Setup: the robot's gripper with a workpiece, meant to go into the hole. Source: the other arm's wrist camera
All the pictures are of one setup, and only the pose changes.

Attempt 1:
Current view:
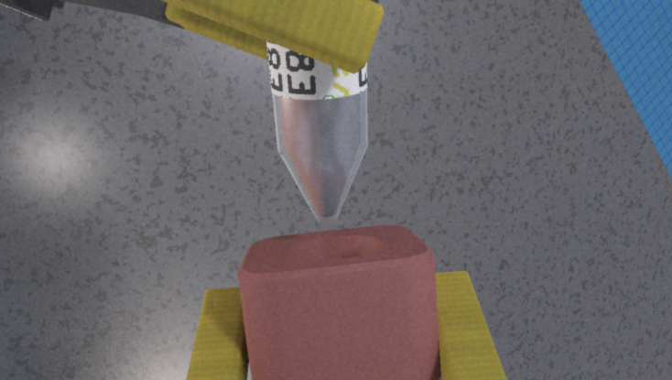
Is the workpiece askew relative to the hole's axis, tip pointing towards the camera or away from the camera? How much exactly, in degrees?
away, 16.9°

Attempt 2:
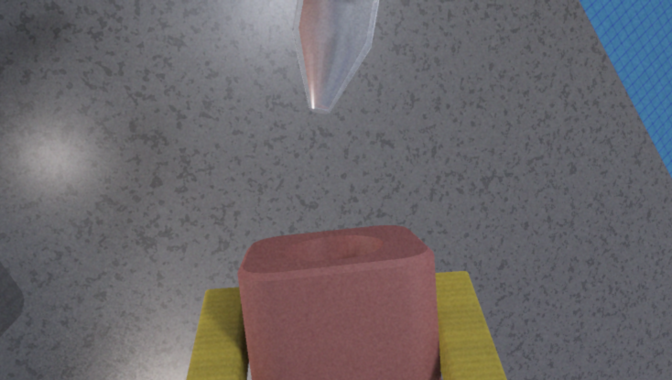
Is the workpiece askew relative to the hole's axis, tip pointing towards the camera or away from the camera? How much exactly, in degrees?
towards, 10.3°

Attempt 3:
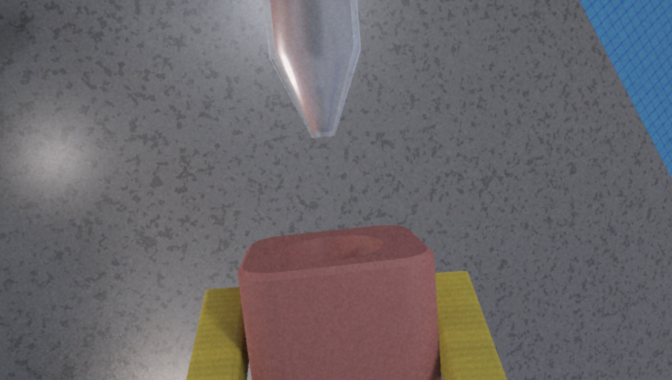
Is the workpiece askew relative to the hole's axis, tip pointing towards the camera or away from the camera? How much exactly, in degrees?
0.0°

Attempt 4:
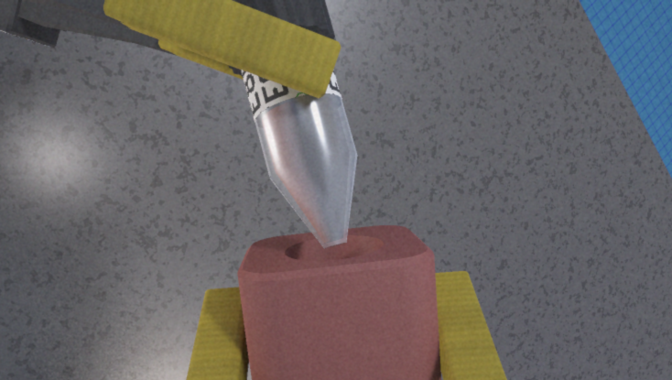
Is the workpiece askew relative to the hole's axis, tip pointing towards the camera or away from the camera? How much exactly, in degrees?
towards, 16.4°

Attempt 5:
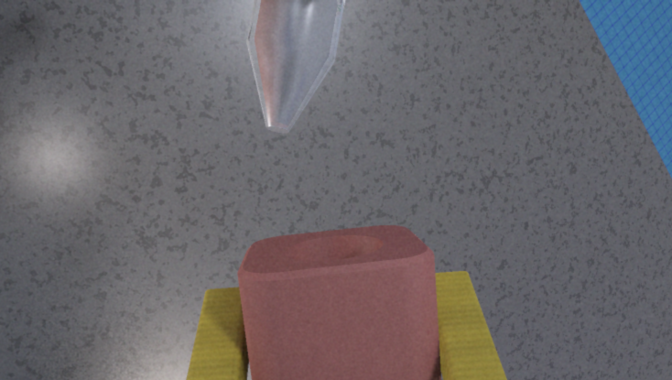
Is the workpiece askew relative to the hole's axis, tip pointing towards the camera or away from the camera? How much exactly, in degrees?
towards, 14.2°

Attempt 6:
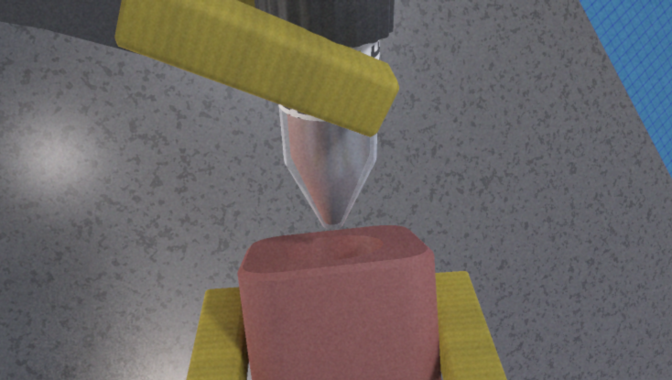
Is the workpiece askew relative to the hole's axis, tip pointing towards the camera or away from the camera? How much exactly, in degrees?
away, 25.1°

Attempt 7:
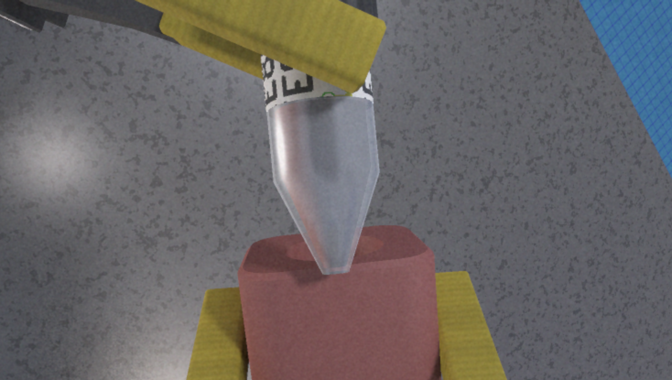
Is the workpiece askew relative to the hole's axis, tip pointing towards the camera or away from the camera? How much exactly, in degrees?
towards, 10.5°

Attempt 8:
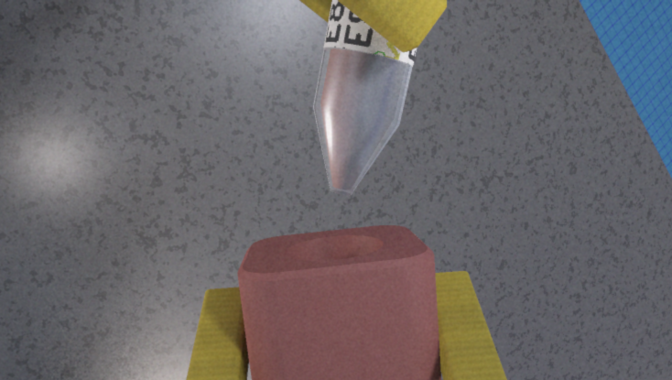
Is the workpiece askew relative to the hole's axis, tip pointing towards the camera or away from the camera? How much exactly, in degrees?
away, 2.2°
